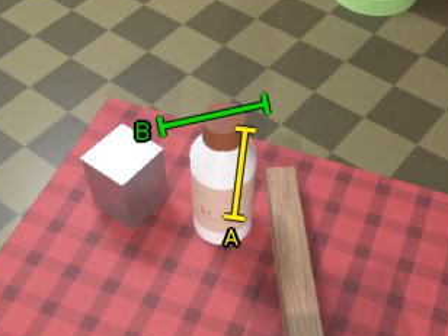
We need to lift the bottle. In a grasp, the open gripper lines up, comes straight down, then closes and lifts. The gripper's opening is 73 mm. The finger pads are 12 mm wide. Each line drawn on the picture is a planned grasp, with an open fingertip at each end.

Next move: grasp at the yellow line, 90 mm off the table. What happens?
A finger hits the bottle on the way in.
